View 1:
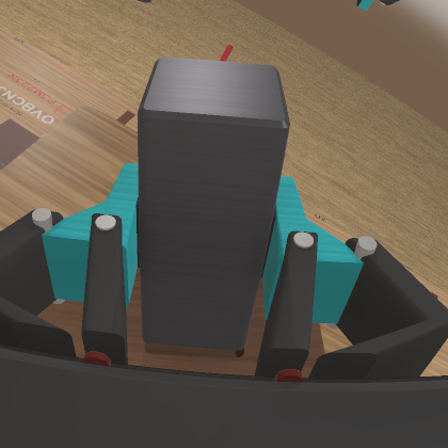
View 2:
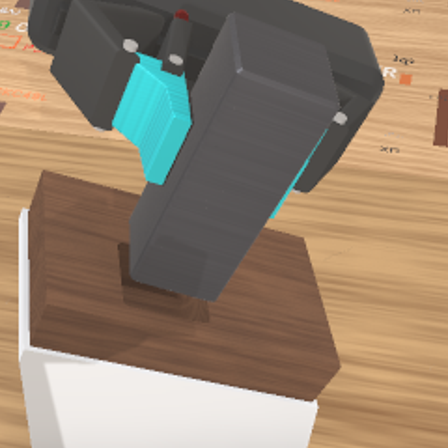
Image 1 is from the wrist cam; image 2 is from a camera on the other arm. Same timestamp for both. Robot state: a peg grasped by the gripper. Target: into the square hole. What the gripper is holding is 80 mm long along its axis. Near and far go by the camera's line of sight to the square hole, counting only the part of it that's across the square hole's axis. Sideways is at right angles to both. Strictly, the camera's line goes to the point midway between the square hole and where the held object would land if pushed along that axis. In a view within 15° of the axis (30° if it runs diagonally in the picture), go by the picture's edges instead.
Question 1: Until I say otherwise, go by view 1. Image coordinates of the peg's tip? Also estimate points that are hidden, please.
[196, 309]
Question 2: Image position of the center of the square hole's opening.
[195, 316]
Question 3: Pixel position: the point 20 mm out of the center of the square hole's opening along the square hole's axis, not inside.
[199, 279]
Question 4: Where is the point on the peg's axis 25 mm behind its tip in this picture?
[201, 256]
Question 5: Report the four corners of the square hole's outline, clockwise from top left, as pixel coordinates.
[151, 278], [240, 282], [244, 357], [143, 353]
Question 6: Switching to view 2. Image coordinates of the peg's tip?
[171, 261]
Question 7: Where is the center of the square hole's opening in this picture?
[163, 282]
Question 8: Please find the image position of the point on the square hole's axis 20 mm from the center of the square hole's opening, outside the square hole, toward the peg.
[186, 239]
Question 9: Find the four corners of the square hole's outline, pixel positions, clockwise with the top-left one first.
[117, 241], [199, 261], [211, 324], [123, 305]
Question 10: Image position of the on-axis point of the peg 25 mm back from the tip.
[201, 207]
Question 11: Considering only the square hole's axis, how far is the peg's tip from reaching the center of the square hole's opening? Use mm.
8 mm
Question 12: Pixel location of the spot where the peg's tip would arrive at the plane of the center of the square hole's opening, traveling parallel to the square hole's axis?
[162, 277]
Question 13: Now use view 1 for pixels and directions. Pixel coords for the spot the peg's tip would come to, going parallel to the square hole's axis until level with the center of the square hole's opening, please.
[194, 322]
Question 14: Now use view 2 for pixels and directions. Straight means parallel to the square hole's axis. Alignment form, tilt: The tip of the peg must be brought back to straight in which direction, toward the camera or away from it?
The tip must be brought back 2° toward the camera.
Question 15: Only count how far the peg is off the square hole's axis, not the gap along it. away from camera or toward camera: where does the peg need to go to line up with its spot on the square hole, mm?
toward camera, 3 mm
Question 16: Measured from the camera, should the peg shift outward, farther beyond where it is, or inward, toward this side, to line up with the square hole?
Inward
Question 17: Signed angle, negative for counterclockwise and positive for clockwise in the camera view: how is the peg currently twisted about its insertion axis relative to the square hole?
3°
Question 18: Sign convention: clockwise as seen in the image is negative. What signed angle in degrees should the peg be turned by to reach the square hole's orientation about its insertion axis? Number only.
3
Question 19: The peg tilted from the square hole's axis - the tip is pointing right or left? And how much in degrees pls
1° left
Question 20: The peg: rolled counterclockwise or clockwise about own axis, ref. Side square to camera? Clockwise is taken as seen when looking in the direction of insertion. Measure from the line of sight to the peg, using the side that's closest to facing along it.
counterclockwise
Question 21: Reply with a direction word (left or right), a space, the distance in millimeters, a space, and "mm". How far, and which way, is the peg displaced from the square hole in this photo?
left 1 mm
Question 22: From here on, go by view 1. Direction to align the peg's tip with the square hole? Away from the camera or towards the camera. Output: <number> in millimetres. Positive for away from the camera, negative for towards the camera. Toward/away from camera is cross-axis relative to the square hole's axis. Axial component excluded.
3
